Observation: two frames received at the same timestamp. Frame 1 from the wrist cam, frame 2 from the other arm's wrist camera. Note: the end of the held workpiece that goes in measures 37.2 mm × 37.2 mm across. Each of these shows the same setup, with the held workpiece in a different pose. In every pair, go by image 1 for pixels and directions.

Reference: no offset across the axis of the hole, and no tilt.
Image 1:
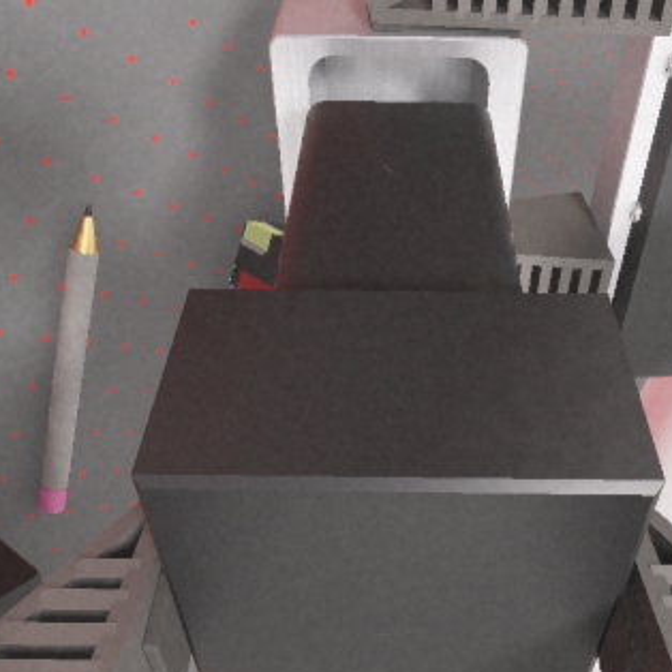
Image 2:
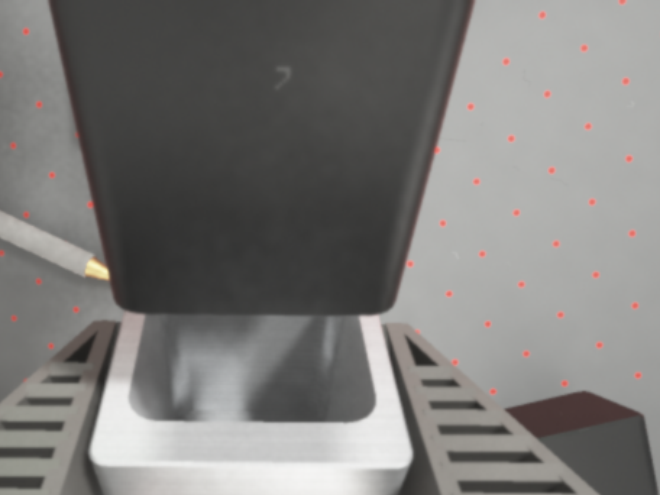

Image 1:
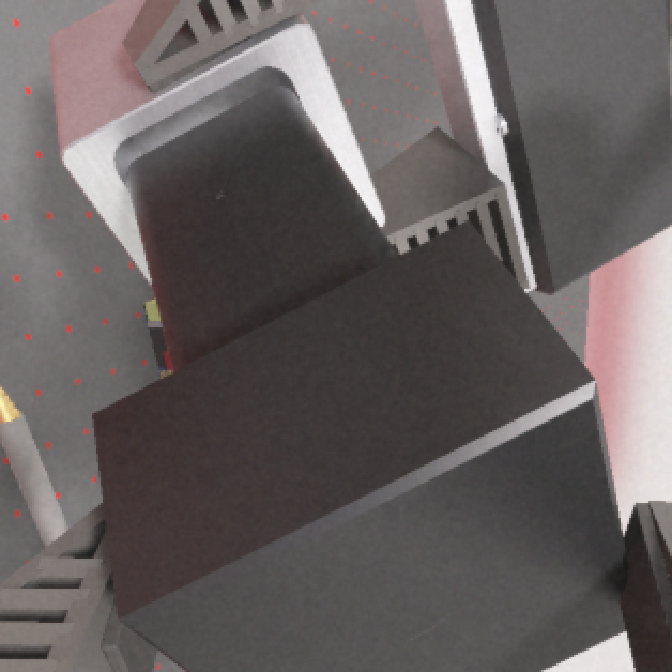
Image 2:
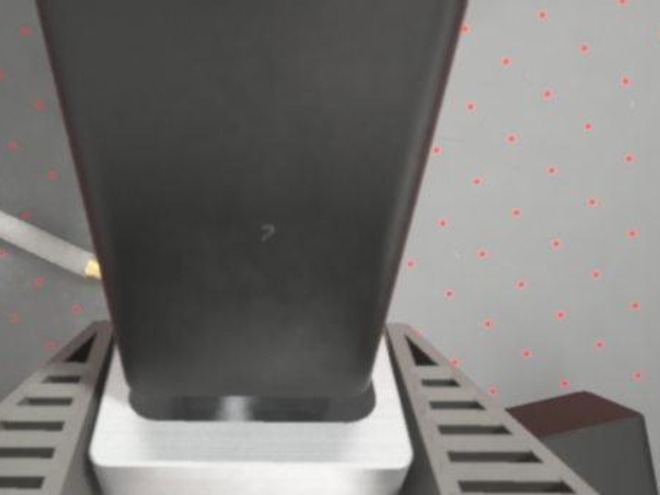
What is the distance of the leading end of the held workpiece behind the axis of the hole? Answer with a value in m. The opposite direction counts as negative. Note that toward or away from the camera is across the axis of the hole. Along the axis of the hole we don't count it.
+0.0008
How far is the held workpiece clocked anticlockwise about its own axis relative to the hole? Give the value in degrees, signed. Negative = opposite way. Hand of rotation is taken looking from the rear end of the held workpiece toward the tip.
0
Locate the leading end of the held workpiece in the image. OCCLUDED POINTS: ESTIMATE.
(245, 203)
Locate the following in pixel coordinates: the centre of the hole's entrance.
(238, 191)
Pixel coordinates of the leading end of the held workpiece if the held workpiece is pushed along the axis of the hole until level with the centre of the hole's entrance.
(242, 194)
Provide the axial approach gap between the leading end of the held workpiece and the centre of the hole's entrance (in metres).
0.0042

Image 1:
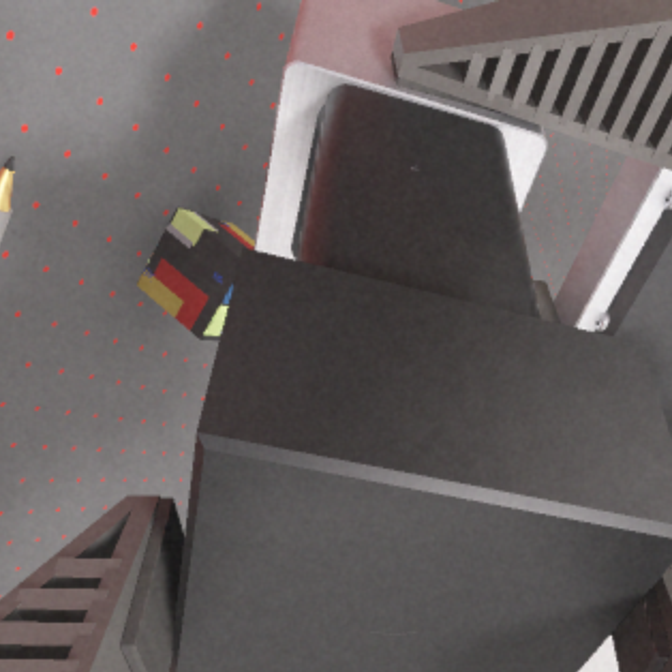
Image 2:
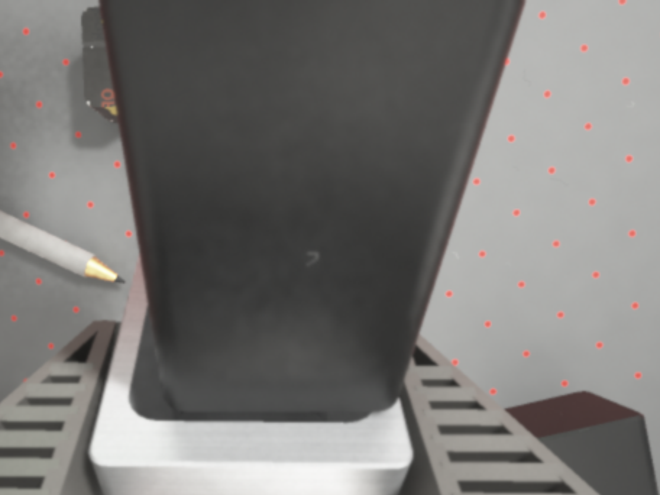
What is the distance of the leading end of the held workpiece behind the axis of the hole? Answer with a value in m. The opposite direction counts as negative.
-0.0041
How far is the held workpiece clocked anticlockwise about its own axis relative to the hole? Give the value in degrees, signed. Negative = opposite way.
+1
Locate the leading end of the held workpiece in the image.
(397, 190)
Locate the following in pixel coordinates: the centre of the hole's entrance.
(392, 208)
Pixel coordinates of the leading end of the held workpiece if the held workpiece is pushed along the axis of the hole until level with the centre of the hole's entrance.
(397, 190)
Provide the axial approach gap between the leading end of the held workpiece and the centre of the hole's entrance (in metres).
0.0001

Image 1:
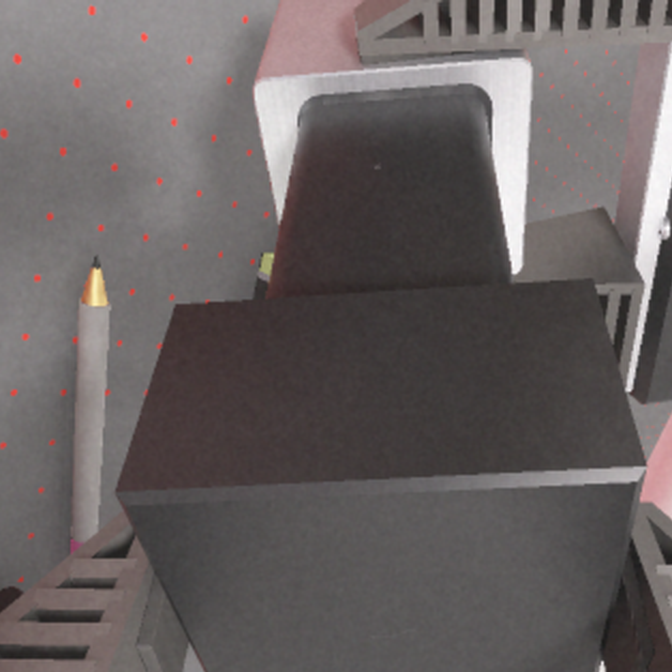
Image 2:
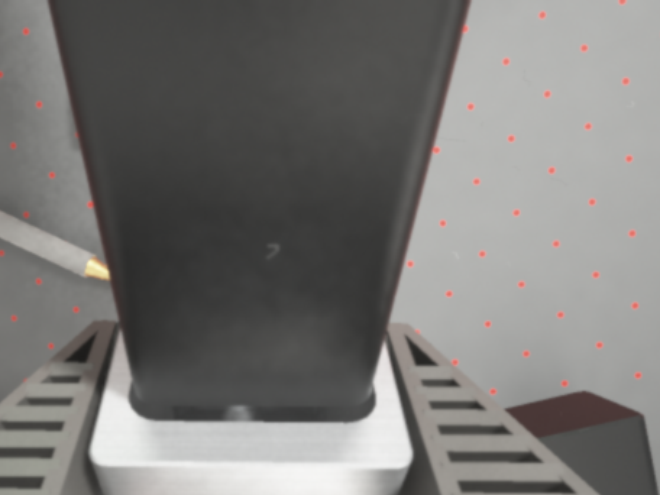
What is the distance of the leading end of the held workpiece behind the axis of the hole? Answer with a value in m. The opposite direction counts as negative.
0.0000
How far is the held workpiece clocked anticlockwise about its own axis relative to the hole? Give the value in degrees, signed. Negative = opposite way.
0
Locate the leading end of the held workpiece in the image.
(397, 188)
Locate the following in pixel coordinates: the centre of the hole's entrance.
(399, 186)
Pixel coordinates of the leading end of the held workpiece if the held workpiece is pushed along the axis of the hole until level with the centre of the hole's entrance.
(397, 186)
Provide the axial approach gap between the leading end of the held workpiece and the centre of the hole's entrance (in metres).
0.0009

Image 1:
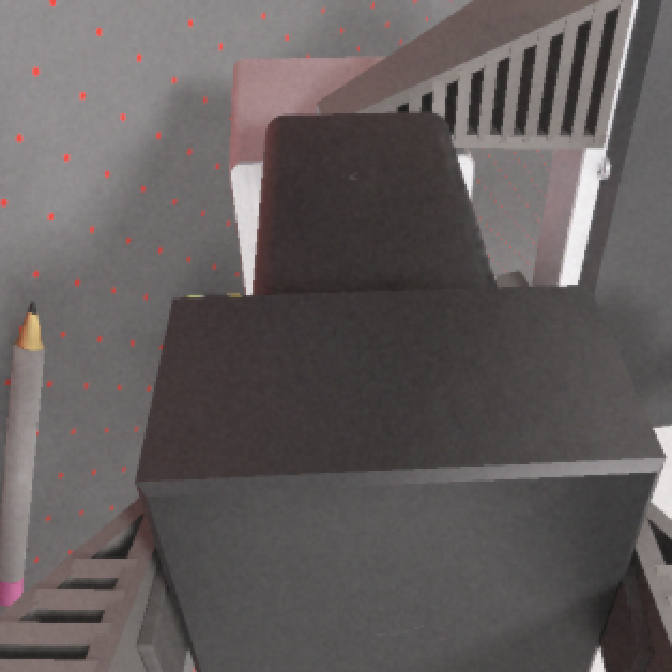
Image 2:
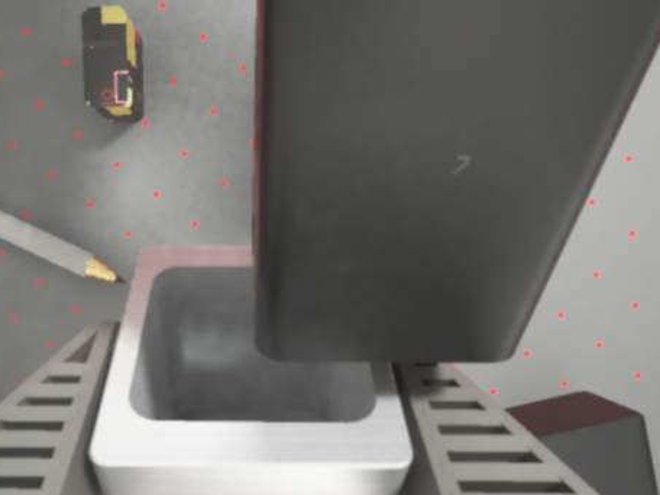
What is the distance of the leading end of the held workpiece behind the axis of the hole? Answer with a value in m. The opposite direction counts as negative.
-0.0183
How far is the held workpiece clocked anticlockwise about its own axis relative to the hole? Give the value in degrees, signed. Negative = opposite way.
+1
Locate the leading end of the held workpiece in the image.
(359, 201)
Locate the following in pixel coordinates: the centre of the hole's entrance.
(356, 256)
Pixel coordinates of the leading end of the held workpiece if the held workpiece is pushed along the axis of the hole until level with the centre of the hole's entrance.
(354, 180)
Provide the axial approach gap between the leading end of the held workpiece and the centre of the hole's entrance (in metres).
0.0102
